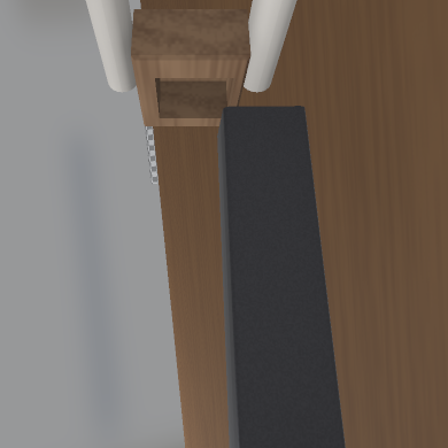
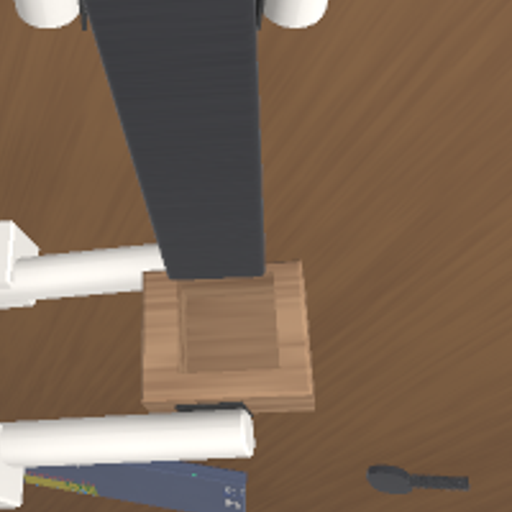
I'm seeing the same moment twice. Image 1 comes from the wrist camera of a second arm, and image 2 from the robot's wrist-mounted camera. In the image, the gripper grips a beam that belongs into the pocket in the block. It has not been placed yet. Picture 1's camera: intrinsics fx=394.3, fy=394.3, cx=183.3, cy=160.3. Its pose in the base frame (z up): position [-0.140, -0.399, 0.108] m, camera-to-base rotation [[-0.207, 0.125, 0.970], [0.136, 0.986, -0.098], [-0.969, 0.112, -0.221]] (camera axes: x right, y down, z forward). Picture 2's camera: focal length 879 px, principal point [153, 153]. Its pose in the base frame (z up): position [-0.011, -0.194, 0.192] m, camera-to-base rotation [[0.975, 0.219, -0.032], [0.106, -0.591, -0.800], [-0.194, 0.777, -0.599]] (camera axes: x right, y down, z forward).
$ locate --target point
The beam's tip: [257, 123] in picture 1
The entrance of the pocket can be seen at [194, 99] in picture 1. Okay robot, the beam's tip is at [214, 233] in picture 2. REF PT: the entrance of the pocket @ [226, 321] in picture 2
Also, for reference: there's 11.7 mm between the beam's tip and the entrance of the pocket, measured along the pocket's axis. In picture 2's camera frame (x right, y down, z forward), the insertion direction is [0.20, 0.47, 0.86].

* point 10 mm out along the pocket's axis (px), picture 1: [194, 121]
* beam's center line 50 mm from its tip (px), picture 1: [267, 251]
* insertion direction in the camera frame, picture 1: [0.00, -0.92, 0.40]
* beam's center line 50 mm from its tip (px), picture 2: [202, 156]
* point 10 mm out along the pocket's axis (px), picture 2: [222, 311]
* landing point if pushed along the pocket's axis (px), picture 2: [219, 247]
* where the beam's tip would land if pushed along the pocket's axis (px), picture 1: [255, 98]
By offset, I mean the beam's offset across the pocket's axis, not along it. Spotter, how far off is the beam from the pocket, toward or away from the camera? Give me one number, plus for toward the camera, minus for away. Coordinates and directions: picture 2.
-24.1 mm
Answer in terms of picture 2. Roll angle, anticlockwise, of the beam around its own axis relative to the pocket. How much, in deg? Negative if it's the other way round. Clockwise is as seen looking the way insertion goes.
0
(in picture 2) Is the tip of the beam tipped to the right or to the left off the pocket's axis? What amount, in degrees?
left, 4°
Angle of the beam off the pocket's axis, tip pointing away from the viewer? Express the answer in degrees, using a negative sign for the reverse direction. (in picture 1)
-4
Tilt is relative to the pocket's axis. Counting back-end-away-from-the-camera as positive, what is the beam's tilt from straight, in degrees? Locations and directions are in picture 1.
4 degrees
